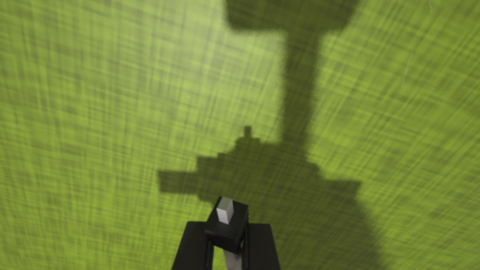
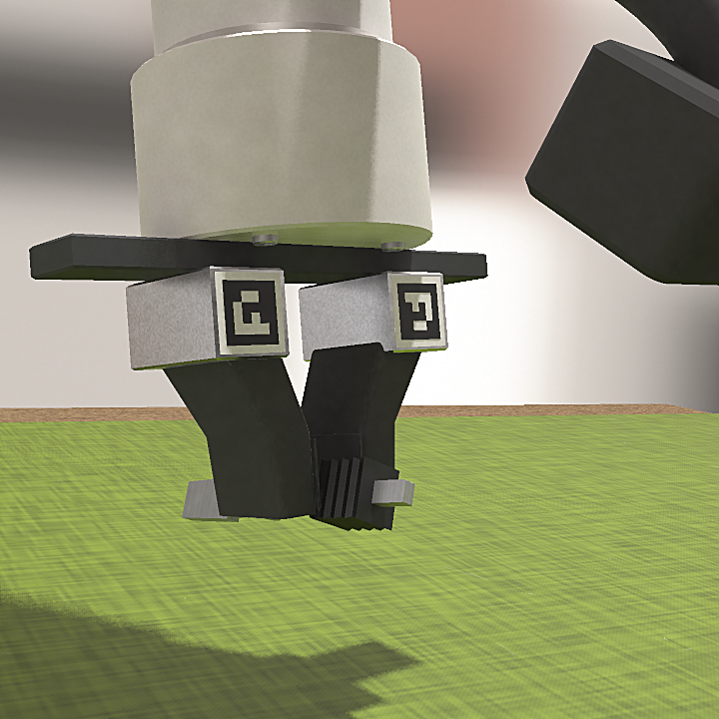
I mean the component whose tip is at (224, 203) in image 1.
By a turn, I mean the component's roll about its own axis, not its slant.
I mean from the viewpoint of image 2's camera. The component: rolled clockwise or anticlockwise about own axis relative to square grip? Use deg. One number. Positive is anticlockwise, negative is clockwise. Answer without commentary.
-21

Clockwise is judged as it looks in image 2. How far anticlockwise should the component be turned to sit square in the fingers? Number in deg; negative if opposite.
21

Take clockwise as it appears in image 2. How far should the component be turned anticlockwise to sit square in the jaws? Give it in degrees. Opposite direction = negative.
21
